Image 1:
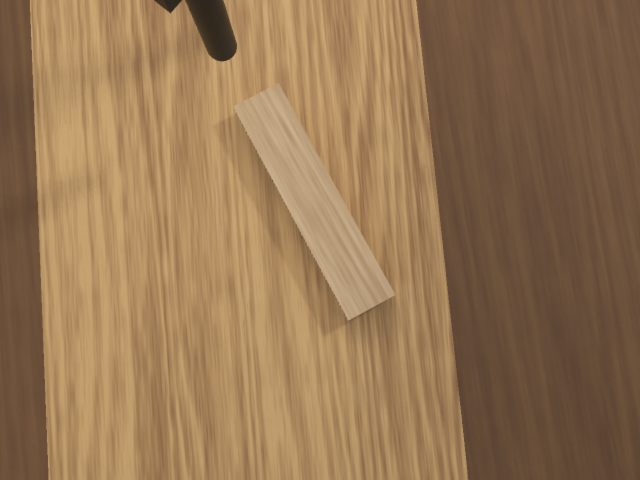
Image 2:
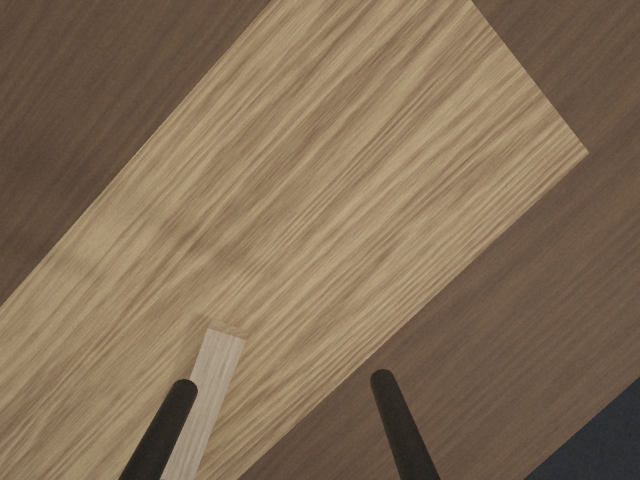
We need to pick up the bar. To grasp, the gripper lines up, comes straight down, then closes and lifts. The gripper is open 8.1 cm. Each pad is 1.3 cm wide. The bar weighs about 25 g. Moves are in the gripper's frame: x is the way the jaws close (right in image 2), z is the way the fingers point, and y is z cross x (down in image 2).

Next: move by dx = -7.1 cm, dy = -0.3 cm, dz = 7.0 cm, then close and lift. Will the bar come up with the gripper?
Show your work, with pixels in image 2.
Open fingertips: (117, 322) and (242, 317)
Their height above the table: 0.6 cm
Way in: clear.
The fingers overlap it by 0.7 cm from their tips.
They only catch its edge, so the first finger pushes it aside.
Answer: No

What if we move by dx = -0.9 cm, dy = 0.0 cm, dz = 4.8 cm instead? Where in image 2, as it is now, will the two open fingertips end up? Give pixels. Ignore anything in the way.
(205, 339) and (339, 333)
